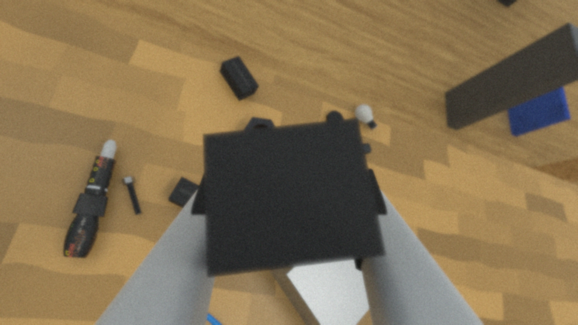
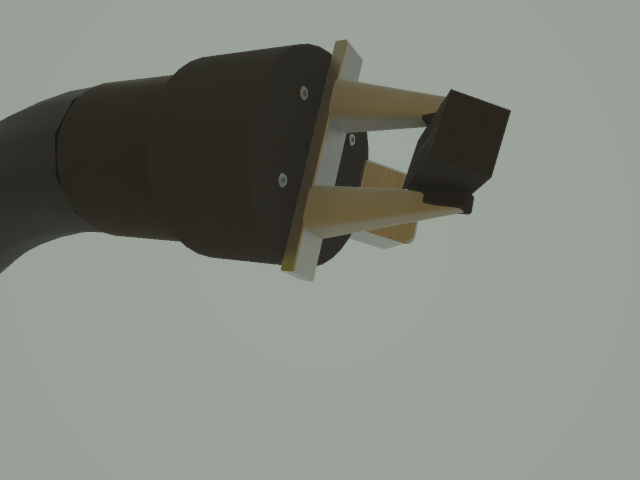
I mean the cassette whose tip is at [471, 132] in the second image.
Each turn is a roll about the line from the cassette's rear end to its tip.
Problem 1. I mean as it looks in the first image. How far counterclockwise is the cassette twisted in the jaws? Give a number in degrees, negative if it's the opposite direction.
6.6

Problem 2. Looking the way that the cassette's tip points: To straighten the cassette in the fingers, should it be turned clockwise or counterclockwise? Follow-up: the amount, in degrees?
6.6° clockwise
